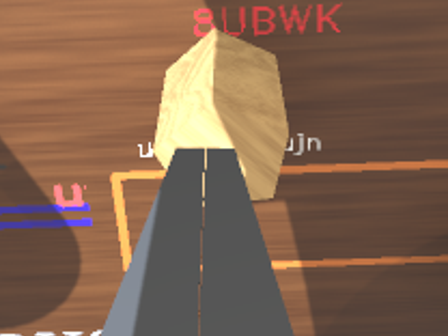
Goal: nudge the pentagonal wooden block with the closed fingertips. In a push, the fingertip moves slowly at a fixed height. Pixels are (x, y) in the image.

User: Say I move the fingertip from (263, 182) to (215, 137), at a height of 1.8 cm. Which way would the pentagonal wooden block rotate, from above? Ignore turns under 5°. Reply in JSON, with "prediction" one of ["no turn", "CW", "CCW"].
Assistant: {"prediction": "CW"}
